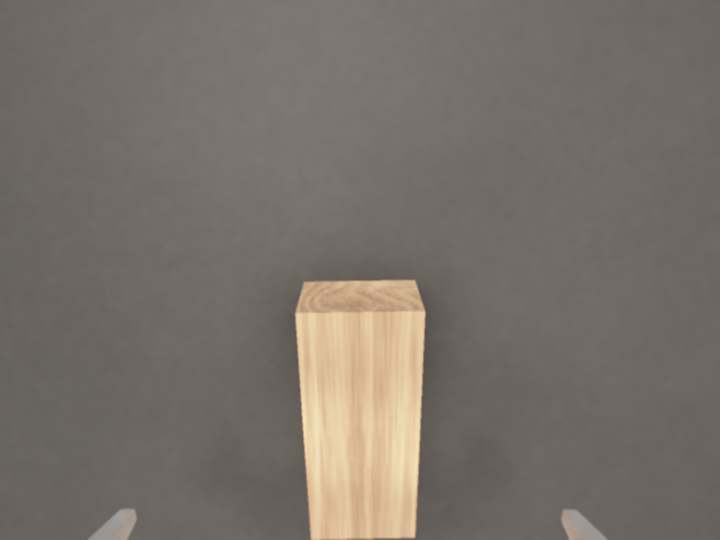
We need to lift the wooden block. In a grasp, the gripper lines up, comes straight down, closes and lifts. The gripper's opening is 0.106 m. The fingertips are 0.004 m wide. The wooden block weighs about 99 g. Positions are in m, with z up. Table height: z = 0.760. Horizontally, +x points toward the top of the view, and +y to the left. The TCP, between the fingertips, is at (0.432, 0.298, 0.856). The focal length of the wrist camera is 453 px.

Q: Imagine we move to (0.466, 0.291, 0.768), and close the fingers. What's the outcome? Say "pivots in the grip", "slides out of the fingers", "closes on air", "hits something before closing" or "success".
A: closes on air

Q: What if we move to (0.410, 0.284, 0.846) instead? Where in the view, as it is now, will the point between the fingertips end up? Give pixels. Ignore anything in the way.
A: (398, 538)

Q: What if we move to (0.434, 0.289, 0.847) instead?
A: (381, 477)

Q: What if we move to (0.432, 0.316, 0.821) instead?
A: (293, 419)

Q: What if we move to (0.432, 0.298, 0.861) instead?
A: (350, 531)

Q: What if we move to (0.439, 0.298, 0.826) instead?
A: (351, 412)

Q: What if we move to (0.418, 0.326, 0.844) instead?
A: (250, 515)
